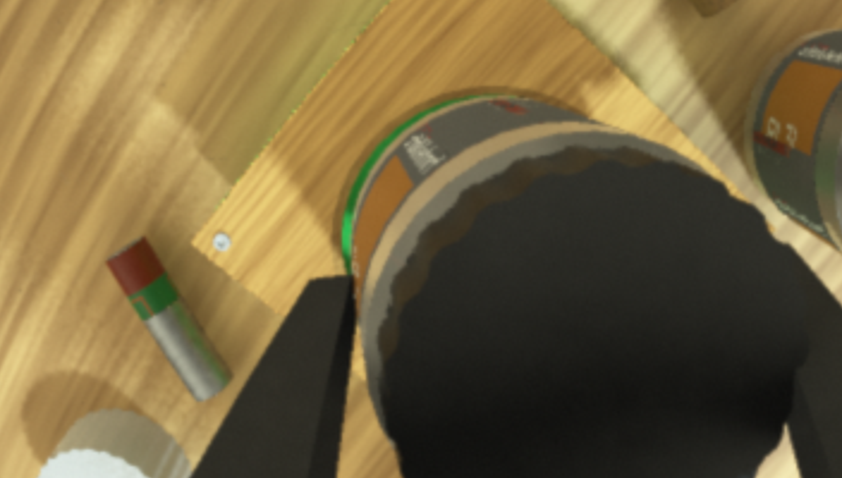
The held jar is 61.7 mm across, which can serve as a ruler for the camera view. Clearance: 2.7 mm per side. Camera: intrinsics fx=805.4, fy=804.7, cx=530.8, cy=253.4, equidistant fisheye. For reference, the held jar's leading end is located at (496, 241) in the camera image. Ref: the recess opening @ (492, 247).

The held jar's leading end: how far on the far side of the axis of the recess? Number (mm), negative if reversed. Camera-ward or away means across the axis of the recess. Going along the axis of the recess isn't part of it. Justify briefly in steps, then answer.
Leading end at (496, 241), recess at (492, 247)
Gap along the axis ≈ 6.0 mm
Pushed straight in, it lands at (494, 233)
Its miss has a component of 13.6 px nearer to the camera
Scale that way ≈ 4.35 px/mm
Offset = 13.6 / 4.35 = 3.1 mm
Answer: -3.1
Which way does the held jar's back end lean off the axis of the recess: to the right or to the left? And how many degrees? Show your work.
Leading end at (496, 241)
50 mm back along its center line: (562, 323)
If it were straight, that would be at (521, 336)
The difference has a component of 43.0 px to the right
At about 6.51 px/mm, that's 43.0 / 6.51 = 6.6 mm
Its back end leans asin(6.6 / 50) = 8° that way, so its leading end points to the left
Answer: 8° right
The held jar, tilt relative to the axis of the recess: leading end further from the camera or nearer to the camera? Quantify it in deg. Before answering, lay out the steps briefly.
Leading end at (496, 241)
50 mm back along its center line: (562, 323)
If it were straight, that would be at (521, 336)
The difference has a component of 2.0 px nearer to the camera
At about 5.91 px/mm, that's 2.0 / 5.91 = 0.3 mm
Its back end leans asin(0.3 / 50) = 0° that way
Answer: 0°
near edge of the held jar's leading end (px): (463, 109)
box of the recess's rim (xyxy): [340, 95, 640, 383]
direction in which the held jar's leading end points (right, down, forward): [-0.24, -0.27, 0.93]
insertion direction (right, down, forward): [-0.12, -0.31, 0.94]
